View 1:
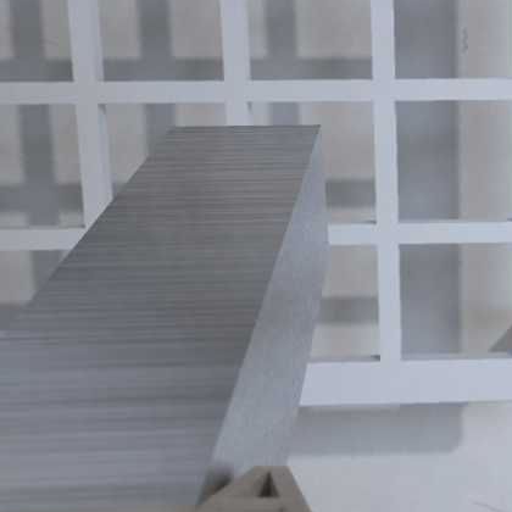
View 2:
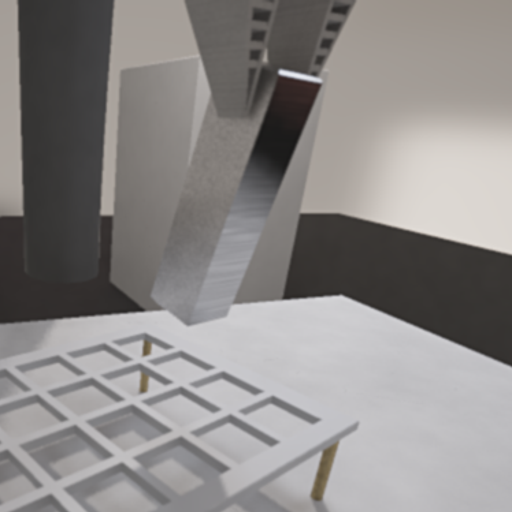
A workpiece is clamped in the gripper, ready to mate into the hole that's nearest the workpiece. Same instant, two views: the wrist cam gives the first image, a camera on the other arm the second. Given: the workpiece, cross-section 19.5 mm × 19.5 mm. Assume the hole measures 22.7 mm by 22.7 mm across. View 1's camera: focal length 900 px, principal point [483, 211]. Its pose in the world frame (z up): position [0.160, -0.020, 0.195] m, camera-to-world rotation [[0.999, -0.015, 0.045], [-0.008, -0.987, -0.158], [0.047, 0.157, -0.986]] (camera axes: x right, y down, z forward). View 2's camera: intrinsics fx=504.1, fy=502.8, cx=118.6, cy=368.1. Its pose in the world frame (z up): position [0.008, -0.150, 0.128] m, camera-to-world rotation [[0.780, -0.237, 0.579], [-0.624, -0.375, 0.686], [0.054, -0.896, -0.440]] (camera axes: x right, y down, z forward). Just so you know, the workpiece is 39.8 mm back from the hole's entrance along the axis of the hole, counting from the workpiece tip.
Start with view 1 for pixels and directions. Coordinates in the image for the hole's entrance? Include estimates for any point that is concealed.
[312, 163]
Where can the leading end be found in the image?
[254, 191]
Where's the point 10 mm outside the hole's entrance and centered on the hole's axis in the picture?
[304, 170]
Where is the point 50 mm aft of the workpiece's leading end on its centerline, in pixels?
[159, 404]
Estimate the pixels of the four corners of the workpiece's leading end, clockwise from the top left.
[179, 129], [316, 127], [325, 249], [195, 252]
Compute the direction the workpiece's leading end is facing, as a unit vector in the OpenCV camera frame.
[-0.07, -0.39, 0.92]
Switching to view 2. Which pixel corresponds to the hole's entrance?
[181, 405]
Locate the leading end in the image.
[188, 308]
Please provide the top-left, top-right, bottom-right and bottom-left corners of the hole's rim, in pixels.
[140, 401], [181, 386], [223, 409], [181, 427]
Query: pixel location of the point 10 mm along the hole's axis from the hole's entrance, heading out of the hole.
[184, 382]
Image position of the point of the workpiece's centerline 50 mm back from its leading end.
[239, 163]
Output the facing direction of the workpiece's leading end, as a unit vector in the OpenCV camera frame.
[-0.22, 0.78, 0.58]
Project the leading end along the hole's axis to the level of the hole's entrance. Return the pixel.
[176, 406]
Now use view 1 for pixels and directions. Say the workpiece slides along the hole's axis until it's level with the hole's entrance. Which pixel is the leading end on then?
[299, 162]
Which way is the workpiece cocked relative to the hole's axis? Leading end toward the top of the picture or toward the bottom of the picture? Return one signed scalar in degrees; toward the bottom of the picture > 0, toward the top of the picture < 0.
-14
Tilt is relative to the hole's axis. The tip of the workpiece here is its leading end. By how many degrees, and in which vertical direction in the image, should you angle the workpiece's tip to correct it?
14° down
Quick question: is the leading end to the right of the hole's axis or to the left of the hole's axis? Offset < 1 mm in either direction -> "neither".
left
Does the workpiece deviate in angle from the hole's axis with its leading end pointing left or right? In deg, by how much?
left, 1°
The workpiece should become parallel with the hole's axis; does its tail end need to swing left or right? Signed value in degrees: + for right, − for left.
-1
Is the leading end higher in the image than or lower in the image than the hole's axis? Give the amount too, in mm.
0 mm
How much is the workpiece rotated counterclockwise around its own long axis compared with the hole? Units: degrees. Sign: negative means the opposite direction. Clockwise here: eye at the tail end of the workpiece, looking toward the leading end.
0
